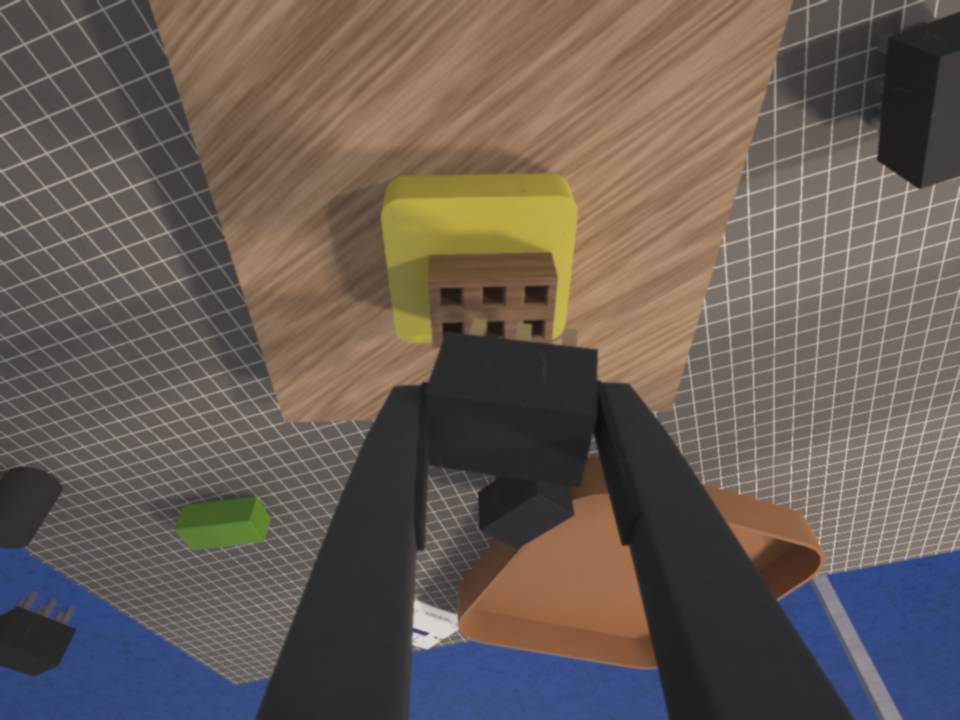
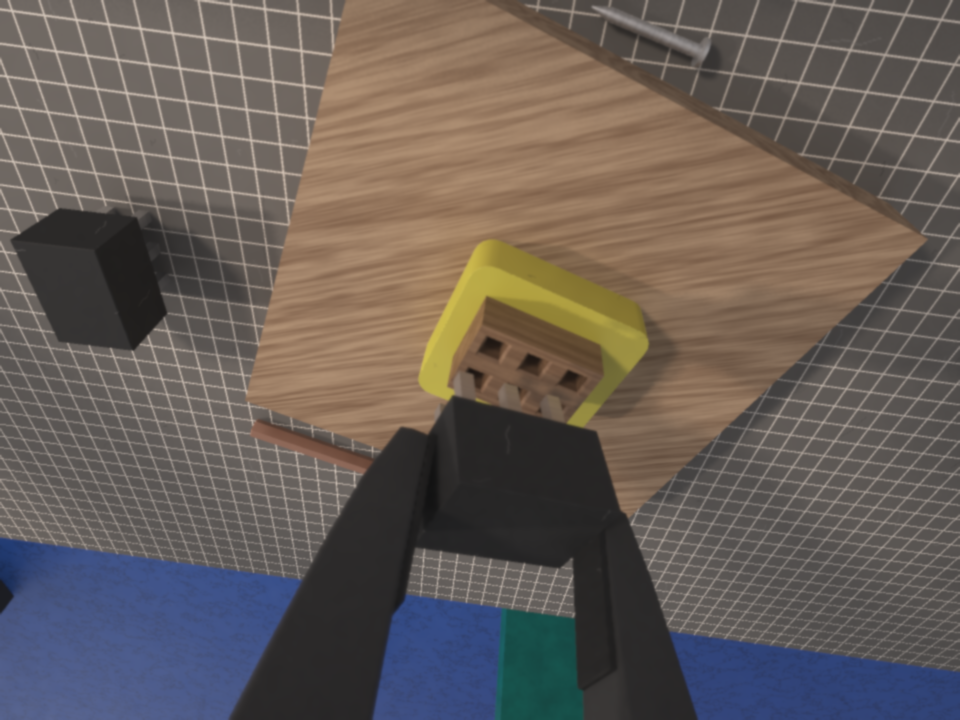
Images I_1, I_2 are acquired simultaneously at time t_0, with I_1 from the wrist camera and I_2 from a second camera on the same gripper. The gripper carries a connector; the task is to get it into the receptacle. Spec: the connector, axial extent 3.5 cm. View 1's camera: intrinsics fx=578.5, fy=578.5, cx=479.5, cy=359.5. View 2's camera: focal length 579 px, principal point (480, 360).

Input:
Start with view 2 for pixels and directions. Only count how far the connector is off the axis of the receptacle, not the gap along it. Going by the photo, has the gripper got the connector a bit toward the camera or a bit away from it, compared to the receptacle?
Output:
A bit toward the camera, 3.8 mm.
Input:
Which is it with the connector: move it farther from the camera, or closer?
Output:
Move it farther from the camera, 3.8 mm.
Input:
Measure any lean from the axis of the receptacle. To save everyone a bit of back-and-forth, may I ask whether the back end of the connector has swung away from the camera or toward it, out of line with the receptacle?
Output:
Away
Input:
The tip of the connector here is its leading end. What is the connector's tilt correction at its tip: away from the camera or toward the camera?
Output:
The tip needs 5° away from the camera.
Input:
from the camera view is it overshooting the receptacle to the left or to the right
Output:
to the left
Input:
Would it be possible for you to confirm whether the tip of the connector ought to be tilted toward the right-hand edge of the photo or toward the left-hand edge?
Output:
It ought to be tilted toward the right-hand edge.
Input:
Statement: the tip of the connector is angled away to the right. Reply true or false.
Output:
false
